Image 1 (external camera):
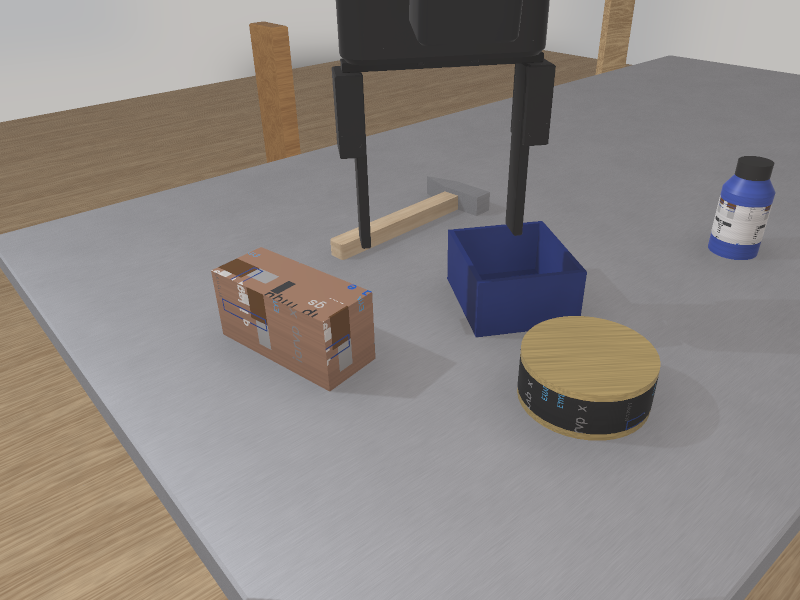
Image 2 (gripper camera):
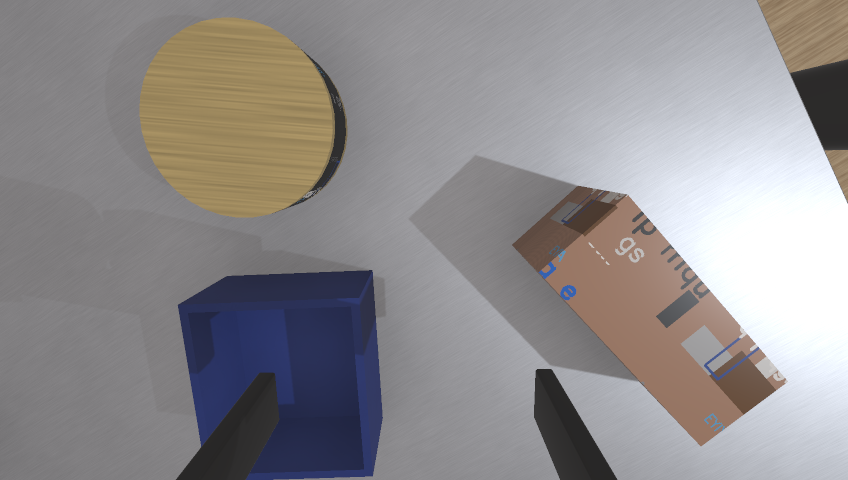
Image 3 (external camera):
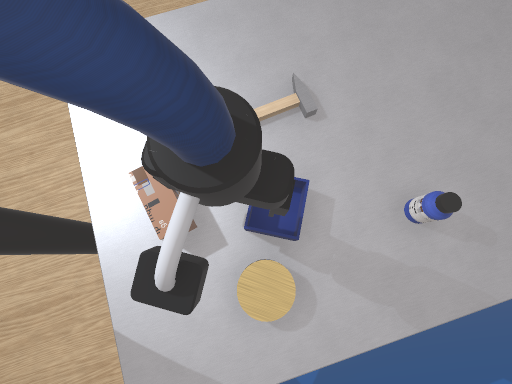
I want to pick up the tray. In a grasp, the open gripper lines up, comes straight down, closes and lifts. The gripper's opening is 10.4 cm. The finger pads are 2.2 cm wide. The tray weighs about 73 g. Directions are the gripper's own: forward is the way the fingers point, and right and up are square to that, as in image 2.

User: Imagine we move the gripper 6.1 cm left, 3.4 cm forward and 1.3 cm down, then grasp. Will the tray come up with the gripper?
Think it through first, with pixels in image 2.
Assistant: Open fingertips: [182, 382] and [392, 379]
Their height above the table: 3.6 cm
Way in: clear.
The fingers overlap it by 1.1 cm from their tips.
Width at the pads: 8.2 cm
Once gripped, the pads press on it head-on.
Weight: about 73 g
Center of mass: [297, 364], 0.2 cm horizontally from the middle of where it's gripped
The pads can hold that.
Answer: Yes

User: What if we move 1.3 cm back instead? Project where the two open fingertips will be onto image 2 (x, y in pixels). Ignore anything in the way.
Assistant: [266, 414] and [542, 411]

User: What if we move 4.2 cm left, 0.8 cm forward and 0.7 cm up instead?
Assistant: [186, 371] and [430, 368]

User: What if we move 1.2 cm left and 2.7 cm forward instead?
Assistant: [273, 363] and [493, 360]

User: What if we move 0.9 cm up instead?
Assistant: [276, 374] and [534, 371]

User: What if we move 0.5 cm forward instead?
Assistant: [282, 388] and [530, 385]

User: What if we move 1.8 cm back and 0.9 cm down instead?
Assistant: [263, 444] and [545, 441]

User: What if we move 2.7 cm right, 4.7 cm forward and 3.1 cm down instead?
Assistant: [365, 399] and [560, 396]
